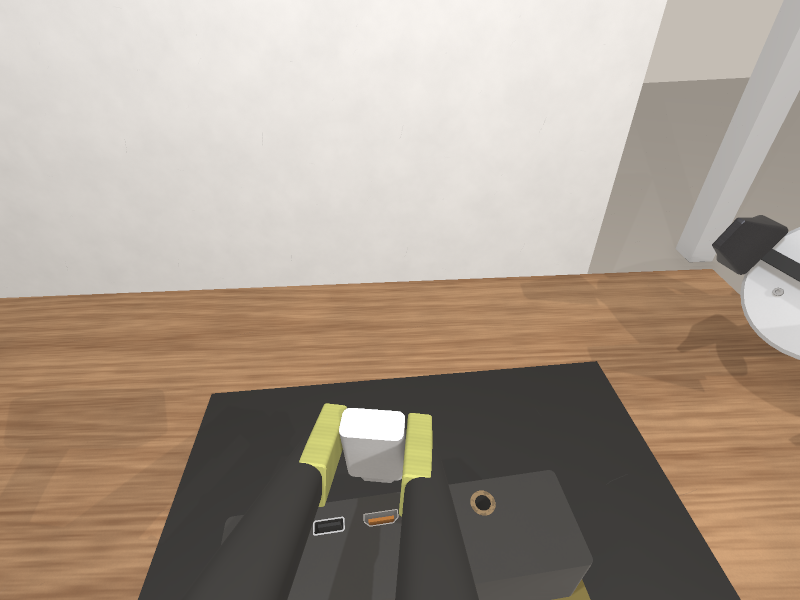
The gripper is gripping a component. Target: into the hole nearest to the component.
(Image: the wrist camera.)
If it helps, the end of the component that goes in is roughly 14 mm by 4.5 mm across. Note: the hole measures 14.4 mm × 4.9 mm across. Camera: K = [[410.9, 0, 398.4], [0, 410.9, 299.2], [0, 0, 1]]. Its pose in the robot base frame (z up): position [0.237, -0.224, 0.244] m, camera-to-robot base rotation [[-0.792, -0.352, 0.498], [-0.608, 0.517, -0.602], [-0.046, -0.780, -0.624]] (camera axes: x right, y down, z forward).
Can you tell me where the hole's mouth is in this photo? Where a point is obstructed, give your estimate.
x=381, y=518
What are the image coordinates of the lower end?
x=378, y=476
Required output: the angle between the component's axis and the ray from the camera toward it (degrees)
24 degrees
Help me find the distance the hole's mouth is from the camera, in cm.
20.3 cm
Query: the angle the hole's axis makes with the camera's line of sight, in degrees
24 degrees
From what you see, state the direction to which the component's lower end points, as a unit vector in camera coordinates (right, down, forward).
[0.02, 0.73, 0.68]
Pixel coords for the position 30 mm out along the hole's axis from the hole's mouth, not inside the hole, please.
x=375, y=483
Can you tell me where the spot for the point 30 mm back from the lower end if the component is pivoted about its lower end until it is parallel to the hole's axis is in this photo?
x=371, y=428
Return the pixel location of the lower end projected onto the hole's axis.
x=373, y=470
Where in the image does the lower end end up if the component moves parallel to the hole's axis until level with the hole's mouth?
x=385, y=523
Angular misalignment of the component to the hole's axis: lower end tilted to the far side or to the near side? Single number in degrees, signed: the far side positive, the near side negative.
5
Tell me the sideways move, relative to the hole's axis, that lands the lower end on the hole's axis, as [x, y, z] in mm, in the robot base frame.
[3.1, -0.7, 0.0]
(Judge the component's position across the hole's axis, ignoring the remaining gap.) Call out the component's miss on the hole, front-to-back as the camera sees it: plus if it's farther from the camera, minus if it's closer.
-2.7 mm
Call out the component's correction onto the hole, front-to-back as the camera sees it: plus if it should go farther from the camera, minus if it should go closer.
+2.7 mm
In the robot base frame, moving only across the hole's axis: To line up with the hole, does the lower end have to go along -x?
no
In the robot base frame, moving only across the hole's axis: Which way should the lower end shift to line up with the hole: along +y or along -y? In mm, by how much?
-y, 0.7 mm
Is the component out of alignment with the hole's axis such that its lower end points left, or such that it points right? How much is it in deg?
left, 1 degree
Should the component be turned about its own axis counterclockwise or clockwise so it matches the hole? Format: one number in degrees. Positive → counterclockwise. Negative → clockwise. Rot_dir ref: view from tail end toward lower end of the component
13
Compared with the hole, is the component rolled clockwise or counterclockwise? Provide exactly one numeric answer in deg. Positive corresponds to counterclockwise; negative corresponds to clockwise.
-13
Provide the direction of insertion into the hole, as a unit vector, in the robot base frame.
[0.00, 0.00, -1.00]
